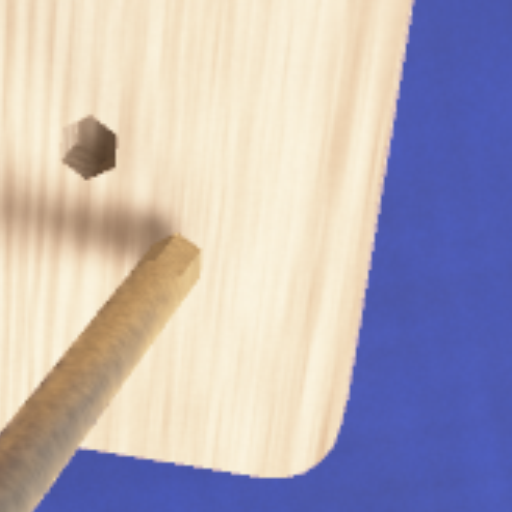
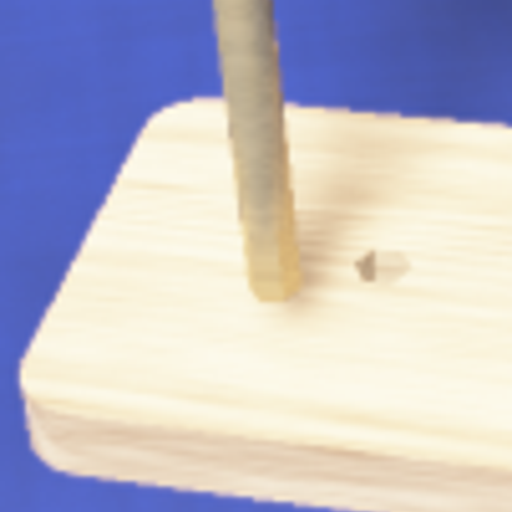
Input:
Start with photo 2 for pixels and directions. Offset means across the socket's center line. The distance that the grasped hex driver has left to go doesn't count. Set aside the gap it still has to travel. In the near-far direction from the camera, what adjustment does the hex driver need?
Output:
Move it farther from the camera.

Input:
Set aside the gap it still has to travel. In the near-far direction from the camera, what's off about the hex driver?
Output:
It's too near the camera.

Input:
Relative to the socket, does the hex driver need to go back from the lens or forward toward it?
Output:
Back from the lens, 9.2 mm.

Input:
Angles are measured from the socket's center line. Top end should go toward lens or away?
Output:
toward

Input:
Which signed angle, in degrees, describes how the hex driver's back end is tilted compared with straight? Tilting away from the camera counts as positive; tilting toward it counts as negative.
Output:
+5°

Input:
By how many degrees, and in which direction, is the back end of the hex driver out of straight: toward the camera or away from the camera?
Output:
5°, away from the camera

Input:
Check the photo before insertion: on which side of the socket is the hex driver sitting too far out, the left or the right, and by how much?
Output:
The left, 13.3 mm

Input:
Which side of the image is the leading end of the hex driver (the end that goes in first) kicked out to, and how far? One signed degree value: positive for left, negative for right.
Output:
-2°
